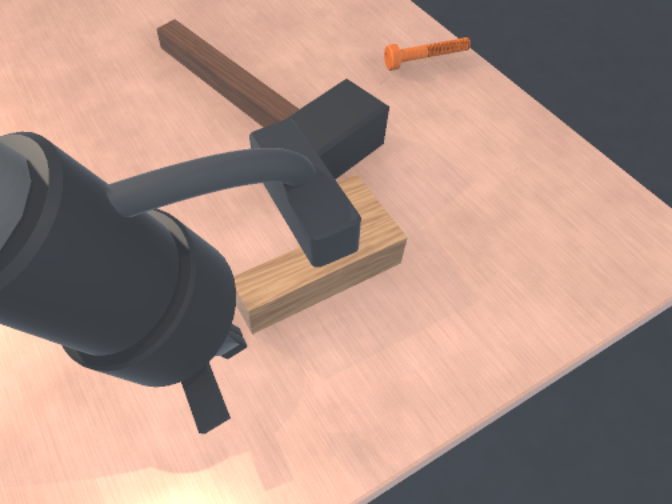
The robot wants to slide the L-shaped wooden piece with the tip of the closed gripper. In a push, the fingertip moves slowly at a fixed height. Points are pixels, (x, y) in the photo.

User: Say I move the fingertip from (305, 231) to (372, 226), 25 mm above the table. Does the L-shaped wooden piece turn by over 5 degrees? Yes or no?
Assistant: Yes
